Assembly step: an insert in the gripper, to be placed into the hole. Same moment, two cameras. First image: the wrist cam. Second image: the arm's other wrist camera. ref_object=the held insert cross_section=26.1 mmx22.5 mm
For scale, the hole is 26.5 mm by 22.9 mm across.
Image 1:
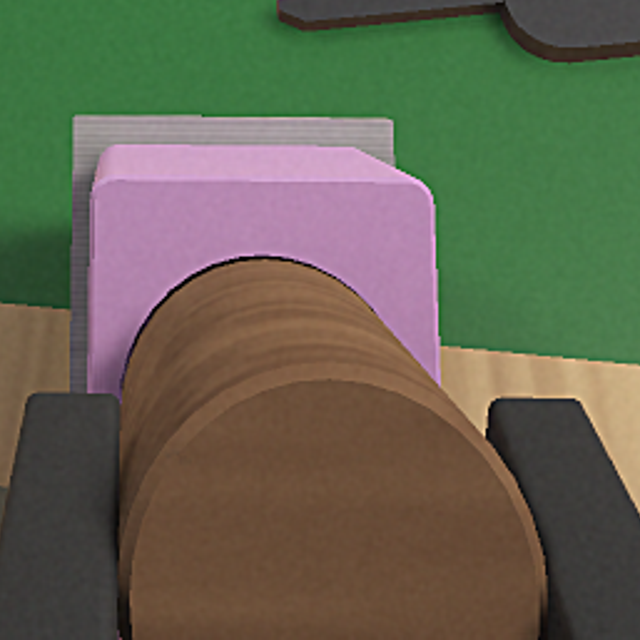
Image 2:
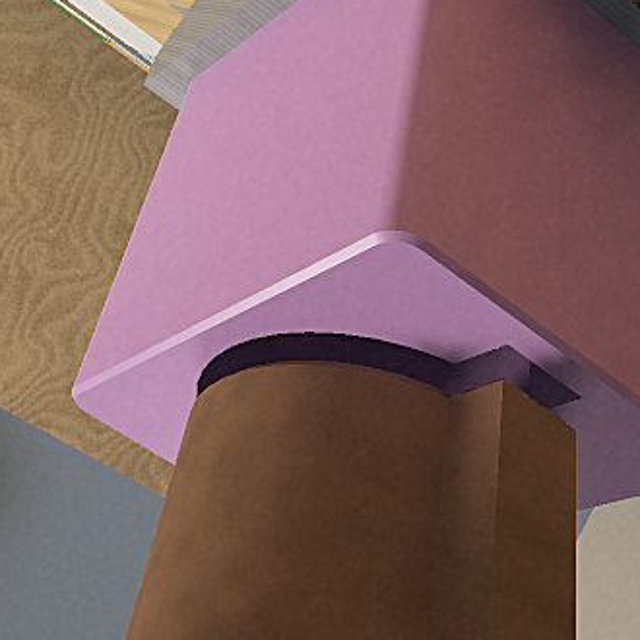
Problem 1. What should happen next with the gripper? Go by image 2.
It's lined up and straight, so slide it straight in.
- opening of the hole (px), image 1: [264, 410]
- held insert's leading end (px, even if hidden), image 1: [266, 412]
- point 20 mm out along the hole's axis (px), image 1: [295, 496]
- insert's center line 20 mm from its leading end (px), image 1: [298, 499]
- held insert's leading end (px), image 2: [361, 453]
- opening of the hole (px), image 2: [366, 433]
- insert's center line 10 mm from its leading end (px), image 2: [334, 626]
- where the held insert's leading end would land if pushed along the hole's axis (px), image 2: [364, 434]
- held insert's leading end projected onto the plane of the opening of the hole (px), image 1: [264, 407]
